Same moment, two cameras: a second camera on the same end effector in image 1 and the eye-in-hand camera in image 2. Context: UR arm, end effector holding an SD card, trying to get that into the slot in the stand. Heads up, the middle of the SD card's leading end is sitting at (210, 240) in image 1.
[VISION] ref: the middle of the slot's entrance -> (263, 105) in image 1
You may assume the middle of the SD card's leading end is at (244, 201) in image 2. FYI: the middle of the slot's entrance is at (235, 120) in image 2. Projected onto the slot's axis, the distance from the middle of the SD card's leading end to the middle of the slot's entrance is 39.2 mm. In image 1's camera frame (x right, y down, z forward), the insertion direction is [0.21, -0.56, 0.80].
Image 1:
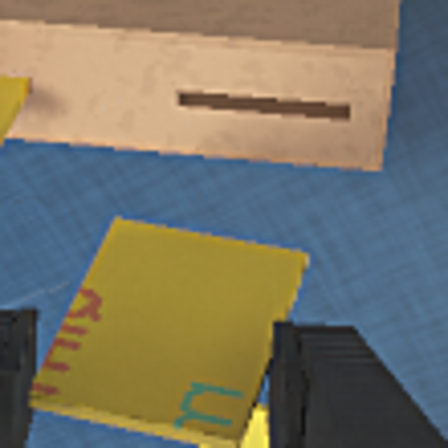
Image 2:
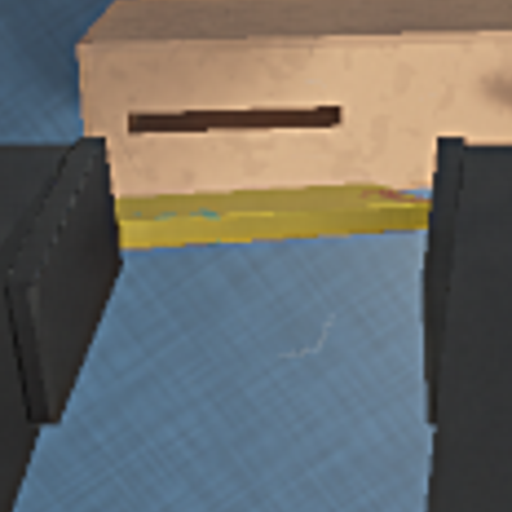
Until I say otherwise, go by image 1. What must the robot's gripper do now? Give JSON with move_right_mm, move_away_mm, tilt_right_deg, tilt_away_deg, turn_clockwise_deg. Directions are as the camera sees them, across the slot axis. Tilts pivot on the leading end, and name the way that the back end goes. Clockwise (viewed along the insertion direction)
{"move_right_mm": 2.6, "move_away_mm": -0.4, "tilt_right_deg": 6, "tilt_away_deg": -11, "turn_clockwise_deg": 0}
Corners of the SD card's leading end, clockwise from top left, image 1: (116, 216), (308, 251), (307, 265), (116, 229)
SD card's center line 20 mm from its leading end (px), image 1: (162, 350)
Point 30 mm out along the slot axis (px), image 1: (240, 206)
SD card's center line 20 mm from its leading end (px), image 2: (266, 215)
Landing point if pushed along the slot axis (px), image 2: (258, 118)
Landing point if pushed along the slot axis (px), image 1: (244, 104)
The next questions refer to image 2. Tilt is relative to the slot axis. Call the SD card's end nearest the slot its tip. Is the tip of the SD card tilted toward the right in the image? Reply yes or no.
no
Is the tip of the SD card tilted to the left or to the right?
The tip is tilted to the left.
